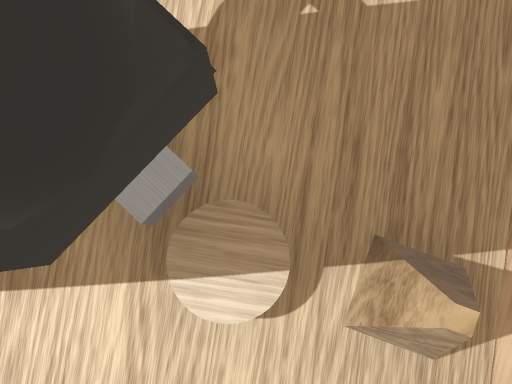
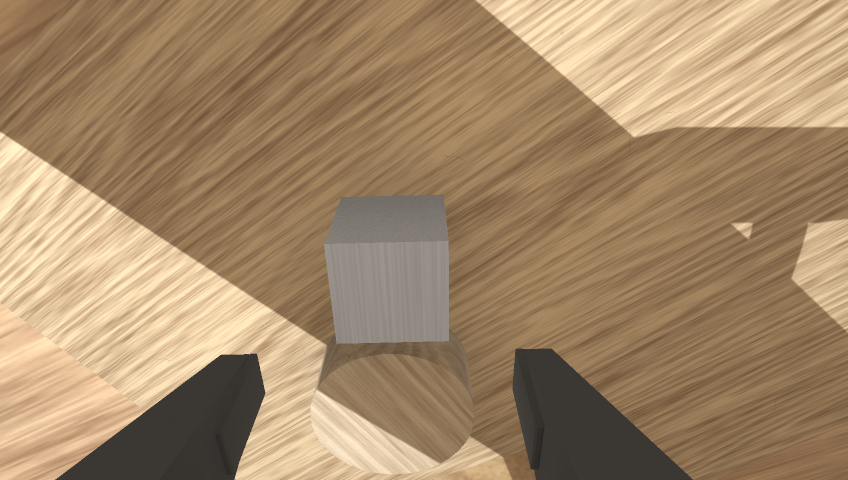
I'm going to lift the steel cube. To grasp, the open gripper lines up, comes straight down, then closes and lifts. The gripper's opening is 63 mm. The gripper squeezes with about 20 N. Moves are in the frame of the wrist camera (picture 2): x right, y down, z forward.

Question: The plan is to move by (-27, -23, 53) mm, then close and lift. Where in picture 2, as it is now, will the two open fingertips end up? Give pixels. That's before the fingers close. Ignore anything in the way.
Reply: (234, 267) and (412, 264)

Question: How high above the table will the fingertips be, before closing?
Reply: 23 mm

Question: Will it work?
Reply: No

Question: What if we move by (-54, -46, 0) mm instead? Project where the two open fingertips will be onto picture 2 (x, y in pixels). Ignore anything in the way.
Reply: (47, 191) and (298, 186)
